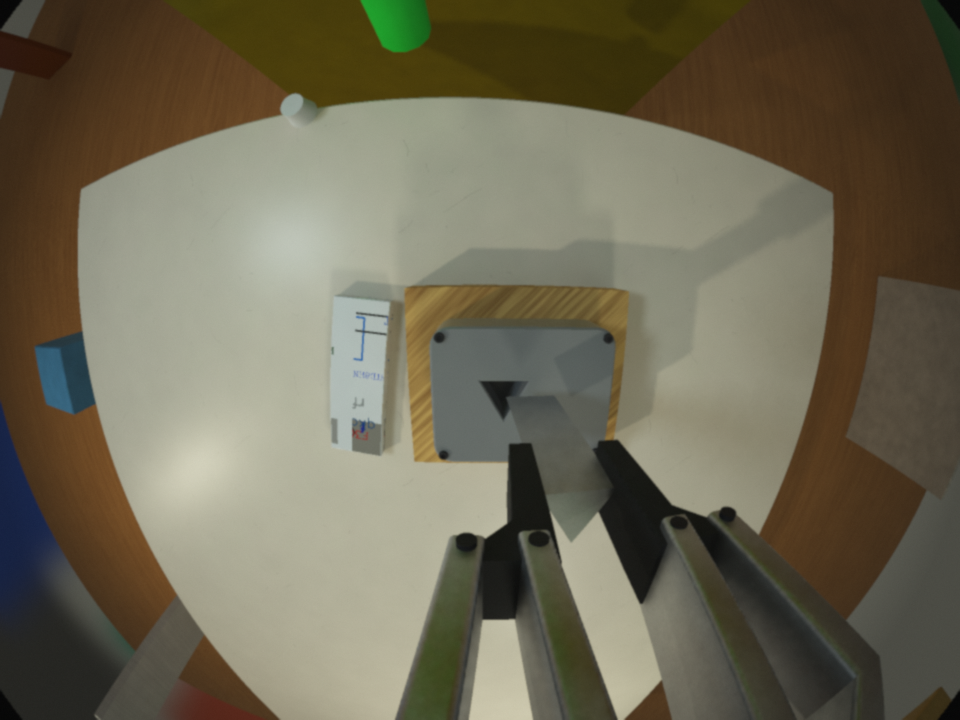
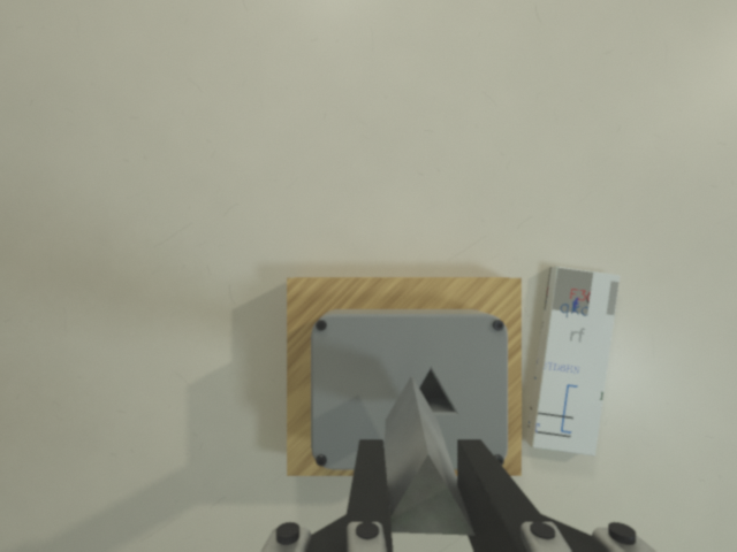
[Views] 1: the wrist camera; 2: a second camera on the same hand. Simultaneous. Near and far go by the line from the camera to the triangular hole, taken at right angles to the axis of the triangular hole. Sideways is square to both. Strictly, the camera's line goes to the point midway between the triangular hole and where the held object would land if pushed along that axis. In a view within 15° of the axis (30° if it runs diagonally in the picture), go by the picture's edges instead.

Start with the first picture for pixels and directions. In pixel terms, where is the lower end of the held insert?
x=529, y=409
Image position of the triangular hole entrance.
x=504, y=394
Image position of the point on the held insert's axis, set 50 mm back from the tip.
x=553, y=459
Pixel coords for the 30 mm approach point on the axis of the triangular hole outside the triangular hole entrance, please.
x=508, y=416
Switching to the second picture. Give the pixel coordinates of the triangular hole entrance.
x=430, y=398
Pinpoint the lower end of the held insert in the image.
x=411, y=405
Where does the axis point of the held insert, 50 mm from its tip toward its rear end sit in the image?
x=419, y=452
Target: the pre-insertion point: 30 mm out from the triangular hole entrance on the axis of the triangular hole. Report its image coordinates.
x=441, y=419
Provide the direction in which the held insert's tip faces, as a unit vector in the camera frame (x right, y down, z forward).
[0.05, 0.00, 1.00]
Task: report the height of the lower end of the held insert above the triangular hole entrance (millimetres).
17 mm
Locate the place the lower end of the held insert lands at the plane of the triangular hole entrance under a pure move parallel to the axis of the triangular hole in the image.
x=407, y=394
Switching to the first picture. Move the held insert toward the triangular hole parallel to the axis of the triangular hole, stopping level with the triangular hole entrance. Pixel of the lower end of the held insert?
x=525, y=397
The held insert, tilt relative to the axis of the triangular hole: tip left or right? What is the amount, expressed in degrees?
Left, 3°
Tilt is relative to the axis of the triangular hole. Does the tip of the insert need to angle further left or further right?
Further right
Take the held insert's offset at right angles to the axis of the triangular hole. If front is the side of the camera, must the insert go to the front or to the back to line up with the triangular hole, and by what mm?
To the front, 5 mm.
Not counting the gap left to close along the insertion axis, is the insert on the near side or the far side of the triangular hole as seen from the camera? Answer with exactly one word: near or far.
far
